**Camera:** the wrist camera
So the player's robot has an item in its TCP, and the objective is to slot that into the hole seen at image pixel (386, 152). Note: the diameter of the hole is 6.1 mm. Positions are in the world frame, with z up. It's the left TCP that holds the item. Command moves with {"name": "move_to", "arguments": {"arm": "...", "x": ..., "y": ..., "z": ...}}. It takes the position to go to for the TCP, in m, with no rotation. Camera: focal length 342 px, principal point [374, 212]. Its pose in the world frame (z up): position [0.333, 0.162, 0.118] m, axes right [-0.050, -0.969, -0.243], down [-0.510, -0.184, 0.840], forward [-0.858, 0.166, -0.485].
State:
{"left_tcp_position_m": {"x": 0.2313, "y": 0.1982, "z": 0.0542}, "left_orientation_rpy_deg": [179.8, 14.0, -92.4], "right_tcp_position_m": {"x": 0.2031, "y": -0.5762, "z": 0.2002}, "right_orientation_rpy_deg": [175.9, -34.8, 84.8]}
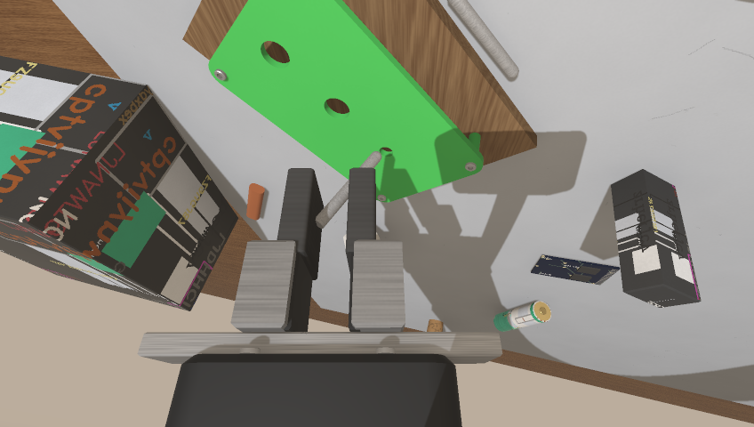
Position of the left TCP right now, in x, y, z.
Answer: {"x": 0.2313, "y": 0.1982, "z": 0.0542}

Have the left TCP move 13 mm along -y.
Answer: {"name": "move_to", "arguments": {"arm": "left", "x": 0.2313, "y": 0.1852, "z": 0.0542}}
